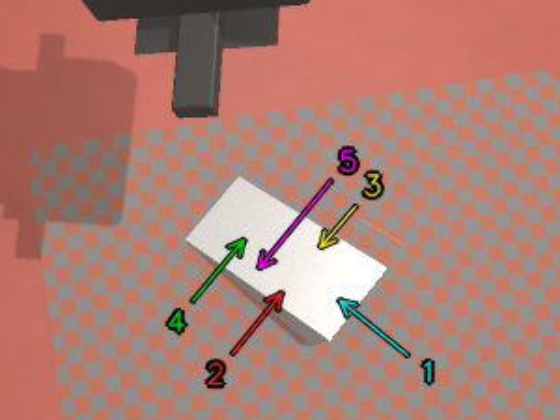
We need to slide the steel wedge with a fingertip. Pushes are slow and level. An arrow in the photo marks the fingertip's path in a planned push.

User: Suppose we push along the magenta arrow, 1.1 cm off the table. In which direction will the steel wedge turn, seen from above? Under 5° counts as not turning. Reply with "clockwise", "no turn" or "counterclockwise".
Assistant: counterclockwise

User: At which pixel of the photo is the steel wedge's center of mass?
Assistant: (297, 271)

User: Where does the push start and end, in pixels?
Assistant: From (331, 180) to (259, 267)
